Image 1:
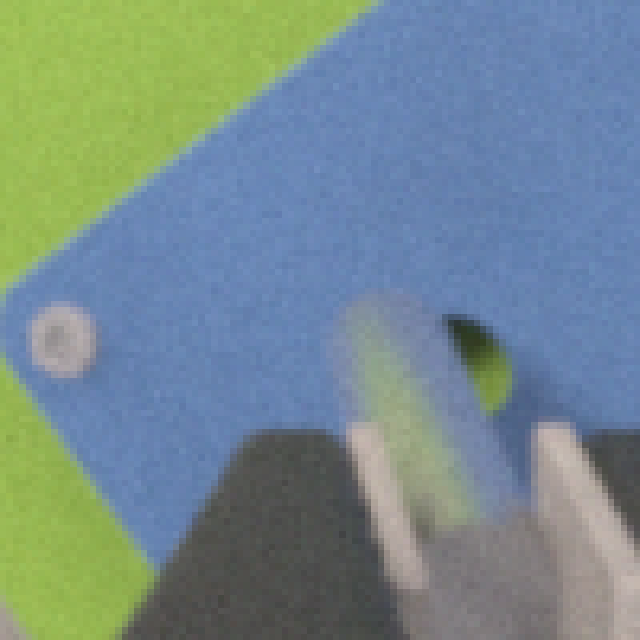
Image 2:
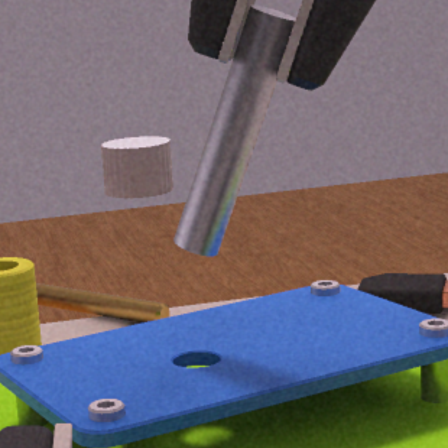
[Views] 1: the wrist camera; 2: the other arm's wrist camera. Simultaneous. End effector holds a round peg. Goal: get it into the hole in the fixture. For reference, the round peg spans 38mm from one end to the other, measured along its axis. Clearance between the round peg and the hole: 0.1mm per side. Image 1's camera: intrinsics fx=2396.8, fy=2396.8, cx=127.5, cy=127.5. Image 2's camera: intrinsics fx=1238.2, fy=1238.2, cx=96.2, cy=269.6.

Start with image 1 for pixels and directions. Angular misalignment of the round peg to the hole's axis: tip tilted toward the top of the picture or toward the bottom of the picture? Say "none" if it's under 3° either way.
none
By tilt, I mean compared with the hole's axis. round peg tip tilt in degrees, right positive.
-22
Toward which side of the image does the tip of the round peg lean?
Left
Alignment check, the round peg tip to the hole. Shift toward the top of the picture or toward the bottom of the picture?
Down
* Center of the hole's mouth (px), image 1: (454, 372)
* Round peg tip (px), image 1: (387, 348)
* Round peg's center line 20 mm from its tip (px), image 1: (429, 462)
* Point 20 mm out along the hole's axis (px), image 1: (371, 463)
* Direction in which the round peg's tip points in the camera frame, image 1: [0.00, -0.20, 0.98]
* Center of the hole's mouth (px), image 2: (196, 358)
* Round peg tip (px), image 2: (195, 246)
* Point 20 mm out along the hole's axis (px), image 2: (188, 234)
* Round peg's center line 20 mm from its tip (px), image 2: (235, 127)
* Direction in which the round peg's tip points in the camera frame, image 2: [-0.28, 0.90, 0.35]
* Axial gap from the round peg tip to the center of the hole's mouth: 17 mm
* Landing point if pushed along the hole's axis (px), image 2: (201, 346)
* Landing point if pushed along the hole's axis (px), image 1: (455, 284)
